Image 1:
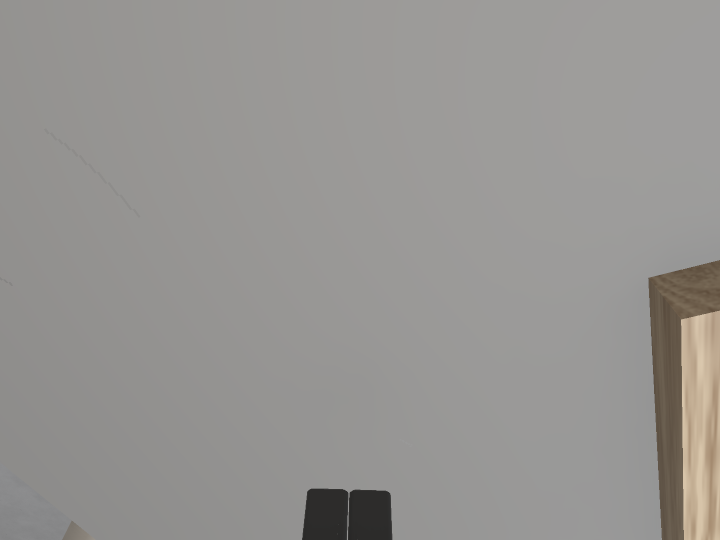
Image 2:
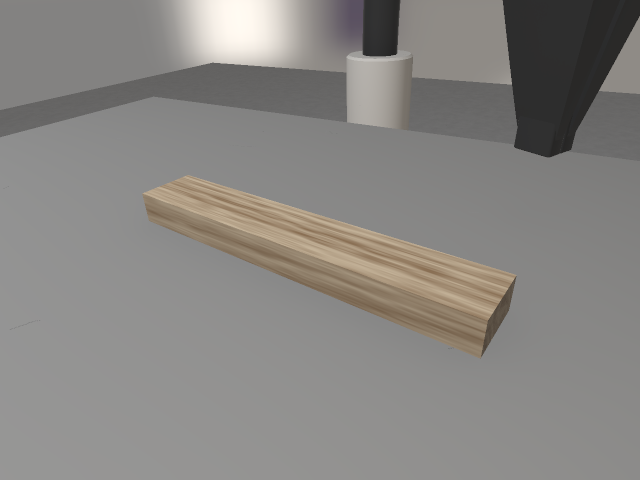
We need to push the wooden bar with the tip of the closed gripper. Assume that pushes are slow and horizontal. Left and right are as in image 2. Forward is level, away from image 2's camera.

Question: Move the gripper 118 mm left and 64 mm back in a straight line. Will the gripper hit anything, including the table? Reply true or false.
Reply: false
